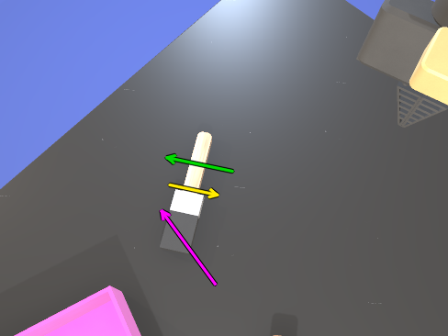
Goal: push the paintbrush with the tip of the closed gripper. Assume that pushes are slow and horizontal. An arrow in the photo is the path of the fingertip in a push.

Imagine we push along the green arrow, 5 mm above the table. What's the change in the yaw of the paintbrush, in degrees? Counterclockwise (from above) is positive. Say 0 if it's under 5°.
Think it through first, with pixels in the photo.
The push goes from (232, 171) to (167, 157).
In the photo, it goes mostly left.
The center of mass is at (189, 197).
The push's line passes above the center of mass.
Pushing left, above the center of mass, turns it counterclockwise.
Answer: 35
